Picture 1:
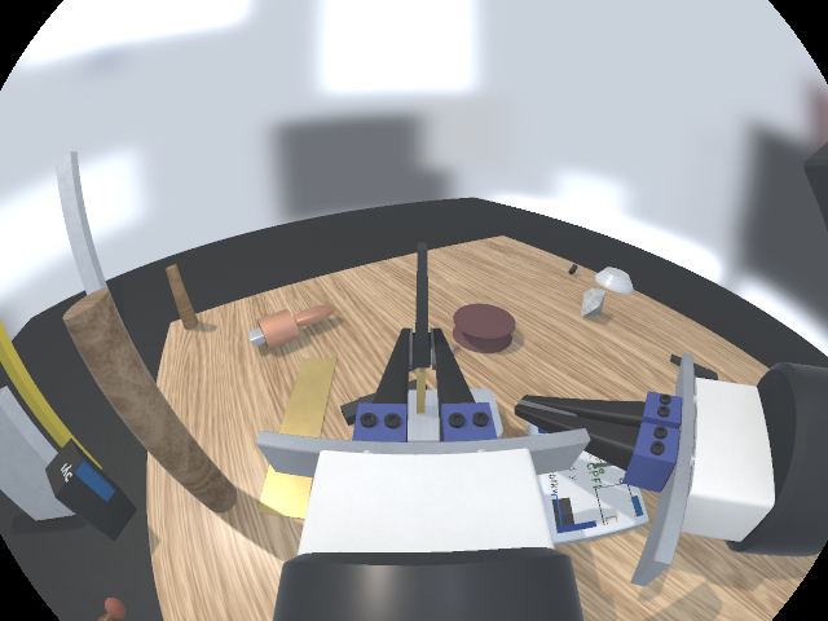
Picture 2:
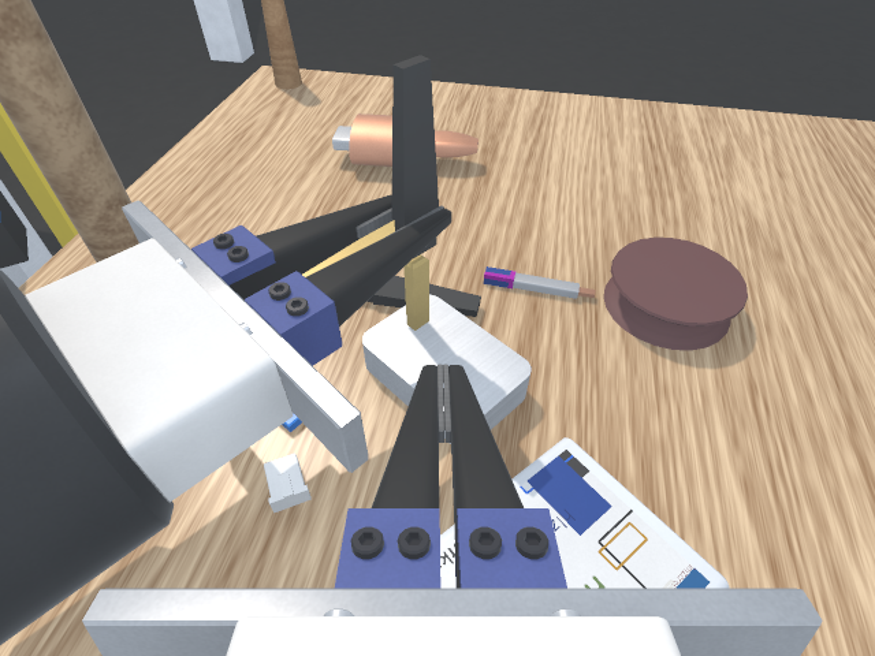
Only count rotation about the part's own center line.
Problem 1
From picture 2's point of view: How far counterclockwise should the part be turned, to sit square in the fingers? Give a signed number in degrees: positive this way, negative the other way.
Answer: 0

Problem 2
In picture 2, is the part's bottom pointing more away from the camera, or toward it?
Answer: Away
